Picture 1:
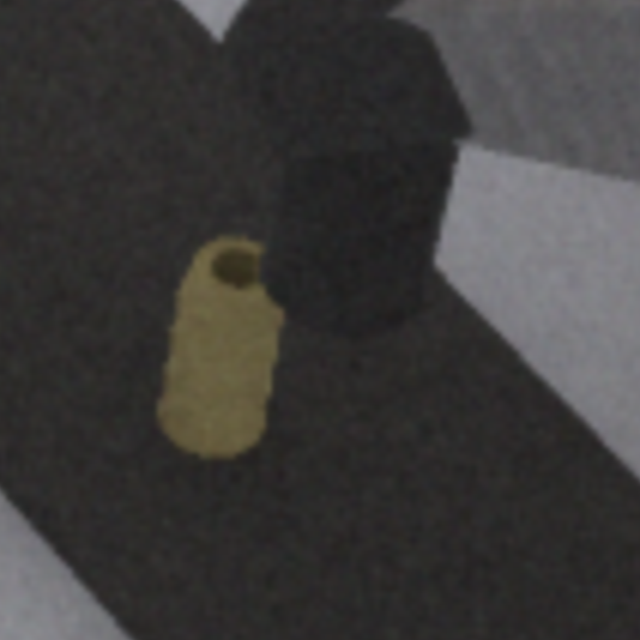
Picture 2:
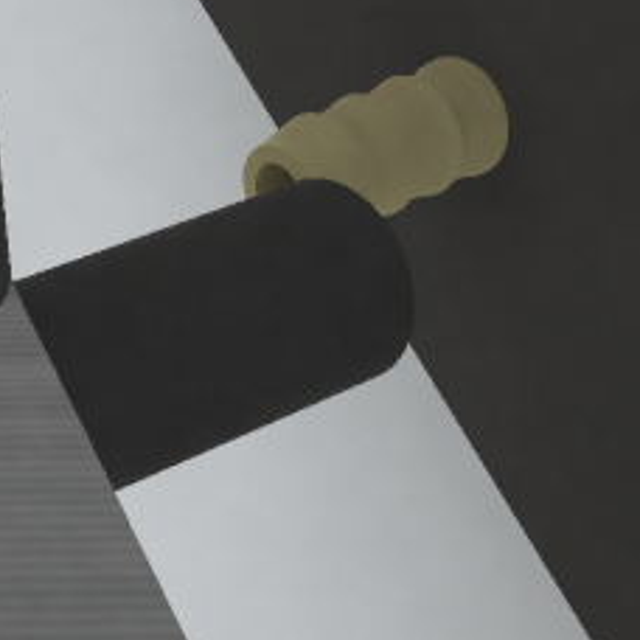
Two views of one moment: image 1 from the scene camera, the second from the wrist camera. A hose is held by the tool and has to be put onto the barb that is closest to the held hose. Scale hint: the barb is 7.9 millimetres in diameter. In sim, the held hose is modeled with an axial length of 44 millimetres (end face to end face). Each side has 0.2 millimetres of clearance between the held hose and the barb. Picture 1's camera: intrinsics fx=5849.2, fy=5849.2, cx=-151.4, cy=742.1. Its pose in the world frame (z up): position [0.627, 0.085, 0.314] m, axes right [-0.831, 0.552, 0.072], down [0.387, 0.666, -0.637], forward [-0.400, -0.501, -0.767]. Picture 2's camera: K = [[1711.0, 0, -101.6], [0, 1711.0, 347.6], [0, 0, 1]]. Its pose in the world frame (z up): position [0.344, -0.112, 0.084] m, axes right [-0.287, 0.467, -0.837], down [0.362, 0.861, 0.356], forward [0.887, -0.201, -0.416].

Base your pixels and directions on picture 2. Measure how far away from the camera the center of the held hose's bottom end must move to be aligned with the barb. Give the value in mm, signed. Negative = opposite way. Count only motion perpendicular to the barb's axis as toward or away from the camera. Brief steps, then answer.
Picture 2: leading end at [336, 278], barb at [278, 194]
Picture 1: leading end at [342, 282], barb at [237, 268]
Let g be the gap along the axis, d the offset away from picture 2's camera, and s the offset downward in picture 2
s ≈ 5.9 mm
In picture 2 it looks -1.1 mm out along the axis: 0.79 g + 0.62 d - 0.02 s = -1.1
In picture 1 it looks 0.3 mm out along the axis: 0.71 g - 0.38 d - 0.59 s = 0.3
Solving: g = 2.7 mm, d = -5.0 mm
Answer: 5.0
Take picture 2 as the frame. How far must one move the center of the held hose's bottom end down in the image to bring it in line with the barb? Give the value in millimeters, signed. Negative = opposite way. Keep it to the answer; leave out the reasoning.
-5.9
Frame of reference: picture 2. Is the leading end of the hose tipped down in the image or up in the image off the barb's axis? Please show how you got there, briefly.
Leading end at [336, 278]
10 mm back along its center line: [202, 331]
If it were straight, that would be at [201, 341]
The difference has a component of 8.8 px up in the image
At about 18.59 px/mm, that's 8.8 / 18.59 = 0.5 mm
Its tail end leans asin(0.5 / 10) = 3° that way, so its leading end points down in the image
Answer: down
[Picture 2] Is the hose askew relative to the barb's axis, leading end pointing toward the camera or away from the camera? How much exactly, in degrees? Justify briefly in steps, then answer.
If it were straight, the hose would be seen about 51° from end-on
It's seen about 48° from end-on
Its tail end leans 51 - 48 = 3° toward the camera, so its leading end points away from the camera
Answer: away, 3°
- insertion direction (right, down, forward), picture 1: [-0.07, 0.64, 0.77]
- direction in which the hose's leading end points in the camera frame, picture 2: [0.83, -0.30, 0.46]
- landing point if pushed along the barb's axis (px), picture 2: [370, 263]
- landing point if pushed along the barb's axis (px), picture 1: [336, 308]
